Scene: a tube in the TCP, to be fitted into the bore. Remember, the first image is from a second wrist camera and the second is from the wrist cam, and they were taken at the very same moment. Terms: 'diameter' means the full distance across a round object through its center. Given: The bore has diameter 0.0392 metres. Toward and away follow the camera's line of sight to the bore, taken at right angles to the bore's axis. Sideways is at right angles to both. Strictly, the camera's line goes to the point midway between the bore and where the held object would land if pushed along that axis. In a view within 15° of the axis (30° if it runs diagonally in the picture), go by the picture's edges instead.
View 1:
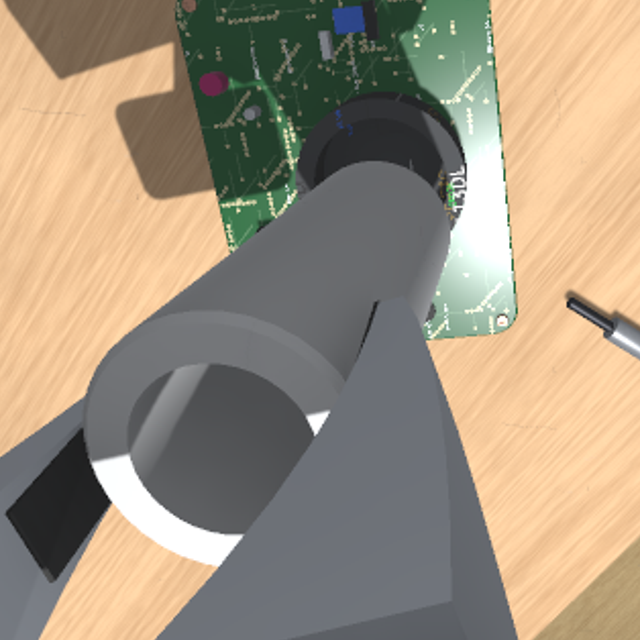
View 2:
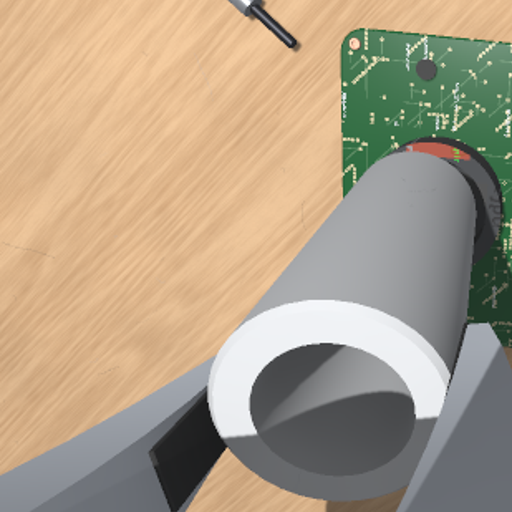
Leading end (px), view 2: (415, 211)

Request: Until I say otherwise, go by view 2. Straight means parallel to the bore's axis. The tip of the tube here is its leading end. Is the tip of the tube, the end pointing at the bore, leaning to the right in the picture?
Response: No

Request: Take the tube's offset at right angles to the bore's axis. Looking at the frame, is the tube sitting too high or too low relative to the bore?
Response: Too high

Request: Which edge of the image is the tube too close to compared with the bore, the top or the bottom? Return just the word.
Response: top
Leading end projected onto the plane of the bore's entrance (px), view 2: (428, 193)
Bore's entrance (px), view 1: (381, 184)
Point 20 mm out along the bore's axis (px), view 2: (421, 227)
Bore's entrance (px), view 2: (431, 212)

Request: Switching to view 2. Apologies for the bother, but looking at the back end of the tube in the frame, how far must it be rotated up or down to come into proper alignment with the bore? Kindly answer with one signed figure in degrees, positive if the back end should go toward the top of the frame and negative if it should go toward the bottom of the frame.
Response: +3°

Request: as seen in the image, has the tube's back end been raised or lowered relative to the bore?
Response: it's been lowered.
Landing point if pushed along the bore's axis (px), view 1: (388, 206)
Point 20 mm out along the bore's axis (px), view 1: (371, 204)
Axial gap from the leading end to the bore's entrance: 25.1 mm
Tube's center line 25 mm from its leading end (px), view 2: (403, 240)
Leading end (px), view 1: (378, 233)
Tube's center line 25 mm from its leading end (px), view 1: (356, 263)
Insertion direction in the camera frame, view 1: [0.00, -0.34, 0.94]

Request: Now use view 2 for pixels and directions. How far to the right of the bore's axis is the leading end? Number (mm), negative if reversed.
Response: -0.6

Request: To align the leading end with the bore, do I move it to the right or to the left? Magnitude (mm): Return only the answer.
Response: Right, 0.6 mm
